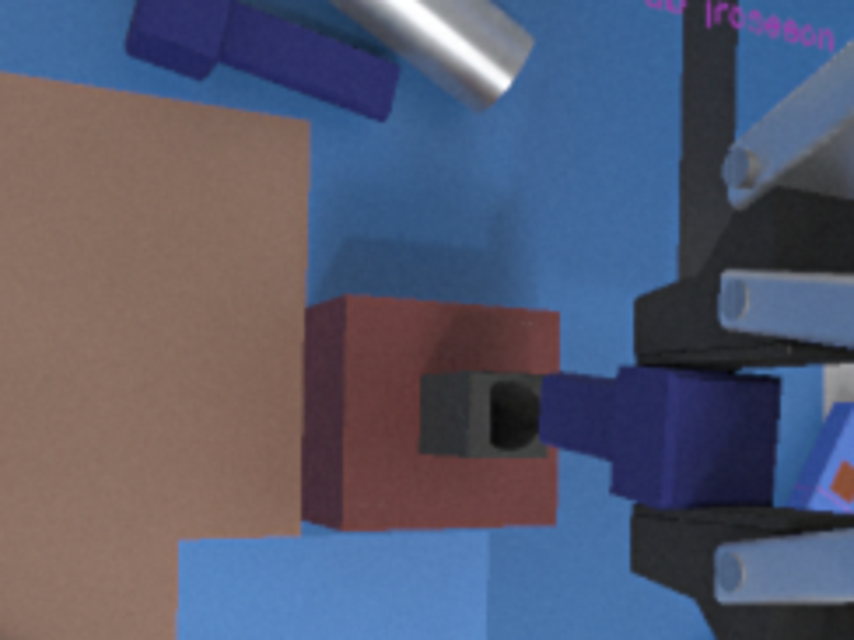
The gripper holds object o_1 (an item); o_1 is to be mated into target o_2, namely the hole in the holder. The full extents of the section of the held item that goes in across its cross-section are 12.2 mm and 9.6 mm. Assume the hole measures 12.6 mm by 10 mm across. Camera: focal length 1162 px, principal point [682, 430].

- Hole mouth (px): [509, 415]
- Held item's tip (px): [560, 409]
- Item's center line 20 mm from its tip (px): [619, 420]
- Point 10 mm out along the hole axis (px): [534, 414]
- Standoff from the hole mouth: 19.9 mm
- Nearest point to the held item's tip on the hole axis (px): [560, 414]
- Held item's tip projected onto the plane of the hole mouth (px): [509, 410]
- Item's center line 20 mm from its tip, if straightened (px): [620, 408]
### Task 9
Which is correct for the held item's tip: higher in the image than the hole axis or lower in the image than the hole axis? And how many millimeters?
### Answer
0.8 mm higher
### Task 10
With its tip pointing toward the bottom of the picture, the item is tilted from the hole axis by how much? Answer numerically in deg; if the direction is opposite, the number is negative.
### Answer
-5
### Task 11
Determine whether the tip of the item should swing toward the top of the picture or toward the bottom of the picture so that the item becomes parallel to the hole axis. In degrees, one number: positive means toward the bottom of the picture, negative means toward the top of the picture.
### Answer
5
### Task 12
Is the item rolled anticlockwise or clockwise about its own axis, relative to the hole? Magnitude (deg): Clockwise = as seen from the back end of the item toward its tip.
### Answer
0°
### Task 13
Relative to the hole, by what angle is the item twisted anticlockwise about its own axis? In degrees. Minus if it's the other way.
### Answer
0
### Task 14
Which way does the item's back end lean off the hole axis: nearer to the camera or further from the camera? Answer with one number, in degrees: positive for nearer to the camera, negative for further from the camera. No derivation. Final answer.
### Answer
1
